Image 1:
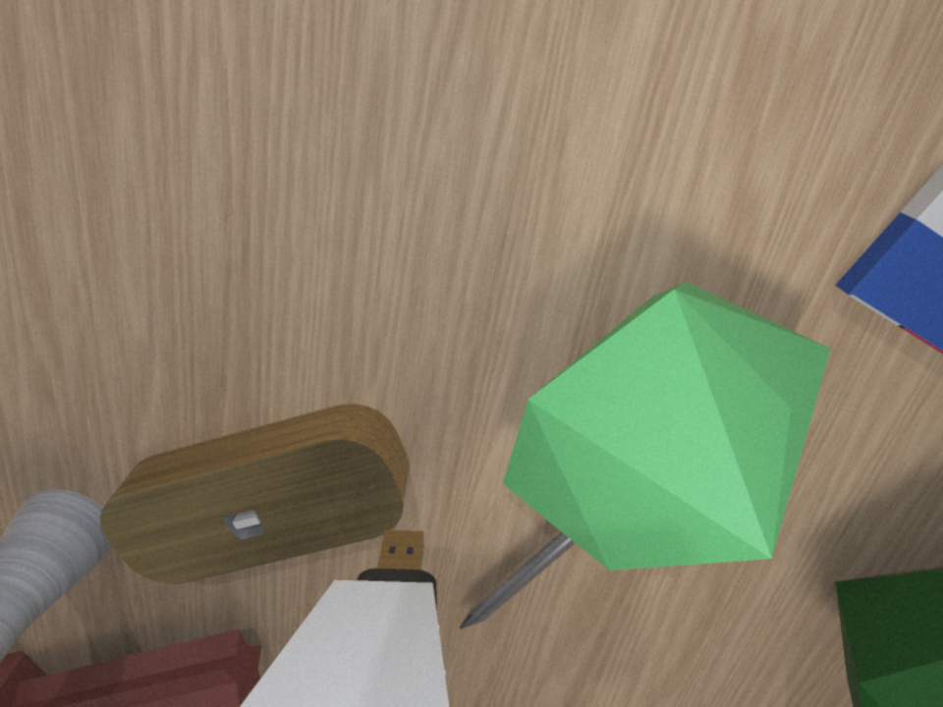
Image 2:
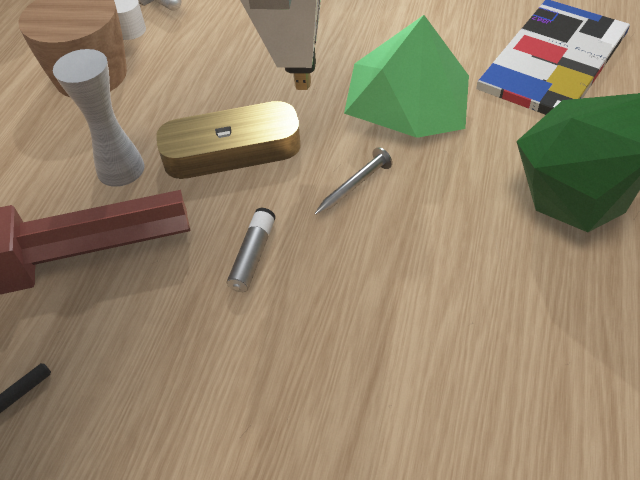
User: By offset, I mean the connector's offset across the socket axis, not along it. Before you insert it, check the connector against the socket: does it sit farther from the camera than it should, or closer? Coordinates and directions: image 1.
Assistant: Closer
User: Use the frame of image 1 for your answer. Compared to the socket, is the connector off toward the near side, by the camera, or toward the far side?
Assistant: Toward the near side, 27.1 mm.
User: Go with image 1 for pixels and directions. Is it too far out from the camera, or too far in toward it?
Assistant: Too far in toward the camera, 27.1 mm.
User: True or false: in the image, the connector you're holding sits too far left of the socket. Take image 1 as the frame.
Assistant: False
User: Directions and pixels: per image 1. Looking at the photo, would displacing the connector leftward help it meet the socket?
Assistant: Yes
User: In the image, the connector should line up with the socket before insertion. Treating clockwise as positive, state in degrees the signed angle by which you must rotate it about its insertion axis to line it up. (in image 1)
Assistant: -18°
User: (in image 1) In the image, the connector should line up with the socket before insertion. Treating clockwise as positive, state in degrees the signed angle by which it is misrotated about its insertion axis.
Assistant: +18°
